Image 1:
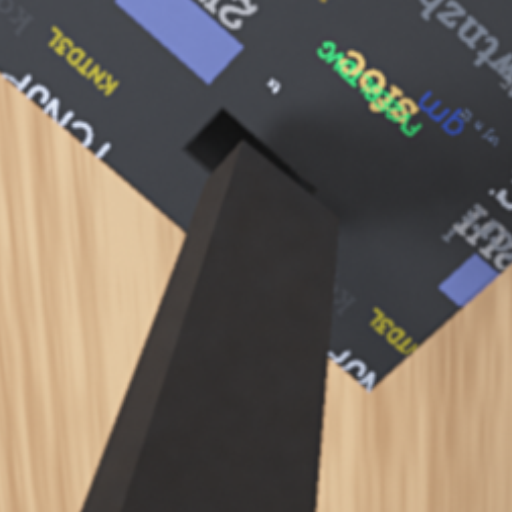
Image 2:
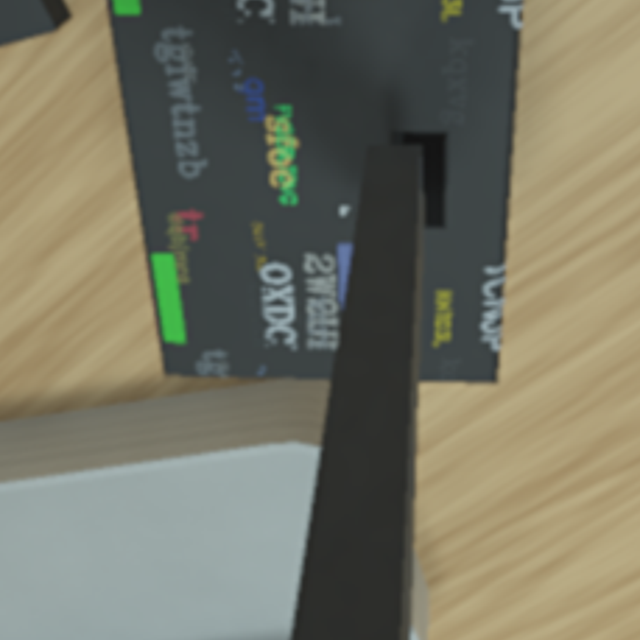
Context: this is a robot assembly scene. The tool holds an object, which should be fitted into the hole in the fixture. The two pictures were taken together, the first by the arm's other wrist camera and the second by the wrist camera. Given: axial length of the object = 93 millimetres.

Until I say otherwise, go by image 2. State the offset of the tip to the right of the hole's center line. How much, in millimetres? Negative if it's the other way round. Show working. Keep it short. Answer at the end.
Tip at [396, 195], hole at [418, 181]
Gap along the axis ≈ 8.6 mm
Pushed straight in, it lands at [400, 162]
Its miss has a component of 20.1 px to the left
Scale that way ≈ 6.77 px/mm
Offset = 20.1 / 6.77 = 3.0 mm
=> -3.0

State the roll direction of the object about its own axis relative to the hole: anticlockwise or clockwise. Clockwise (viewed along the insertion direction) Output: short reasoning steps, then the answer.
Across its tip, its midline runs from [369, 196] to [422, 195]
Matched to the hole, that would run from [369, 195] to [422, 196]
So it's rolled about 2° anticlockwise
=> Anticlockwise

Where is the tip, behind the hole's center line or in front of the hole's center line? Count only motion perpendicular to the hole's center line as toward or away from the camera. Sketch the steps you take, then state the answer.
Image 2: tip at [396, 195], hole at [418, 181]
Image 1: tip at [273, 199], hole at [249, 169]
Let g be the gap along the axis, d the offset away from image 2's camera, and s the offset to the right in image 2
s ≈ -3.0 mm
In image 2 it looks 2.2 mm out along the axis: 0.55 g + 0.83 d + 0.02 s = 2.2
In image 1 it looks 2.4 mm out along the axis: 0.41 g - 0.43 d + 0.8 s = 2.4
Solving: g = 8.6 mm, d = -3.0 mm
=> In front

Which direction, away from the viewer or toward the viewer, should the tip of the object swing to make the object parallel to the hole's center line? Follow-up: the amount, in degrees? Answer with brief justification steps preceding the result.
Tip at [396, 195]
50 mm back along its center line: [368, 513]
If it were straight, that would be at [355, 527]
The difference has a component of 14.9 px toward the viewer
At about 7.86 px/mm, that's 14.9 / 7.86 = 1.9 mm
Its rear end leans asin(1.9 / 50) = 2° that way, so its tip points away from the viewer
=> 2 degrees toward

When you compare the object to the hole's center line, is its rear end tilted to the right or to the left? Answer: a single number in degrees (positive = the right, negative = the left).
1

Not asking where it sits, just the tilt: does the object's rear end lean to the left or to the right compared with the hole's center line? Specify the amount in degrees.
1 degree right
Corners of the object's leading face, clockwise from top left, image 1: [242, 139], [339, 218], [302, 256], [206, 179]
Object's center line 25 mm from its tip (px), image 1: [247, 314]
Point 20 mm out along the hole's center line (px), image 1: [225, 238]
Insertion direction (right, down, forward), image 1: [0.09, -0.23, 0.97]
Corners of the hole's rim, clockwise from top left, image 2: [391, 132], [446, 134], [444, 227], [392, 226]
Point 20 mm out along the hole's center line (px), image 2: [411, 268]
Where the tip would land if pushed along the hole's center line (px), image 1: [280, 171]
